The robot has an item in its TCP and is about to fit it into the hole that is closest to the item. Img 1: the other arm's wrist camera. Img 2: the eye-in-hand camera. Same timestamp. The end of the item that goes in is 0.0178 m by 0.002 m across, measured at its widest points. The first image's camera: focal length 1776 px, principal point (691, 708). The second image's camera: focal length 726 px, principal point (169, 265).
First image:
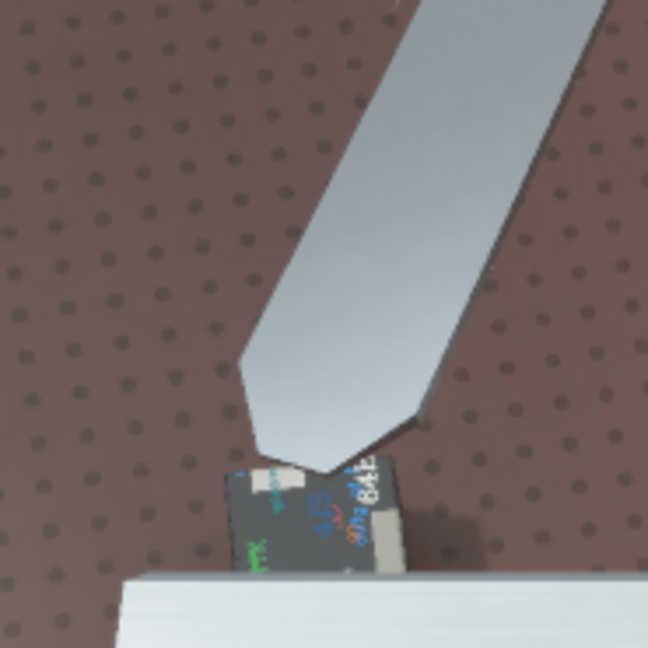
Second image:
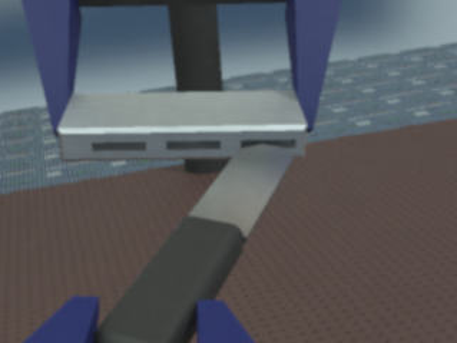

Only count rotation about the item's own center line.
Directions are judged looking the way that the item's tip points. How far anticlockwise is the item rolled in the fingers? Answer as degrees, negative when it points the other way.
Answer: 0
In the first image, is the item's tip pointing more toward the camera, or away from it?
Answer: Toward
